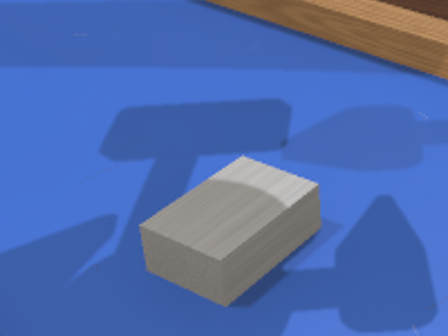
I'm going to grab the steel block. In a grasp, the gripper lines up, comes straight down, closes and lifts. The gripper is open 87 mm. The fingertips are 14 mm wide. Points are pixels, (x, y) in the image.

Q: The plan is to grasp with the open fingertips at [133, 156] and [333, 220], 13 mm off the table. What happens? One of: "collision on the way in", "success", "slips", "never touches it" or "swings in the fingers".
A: success
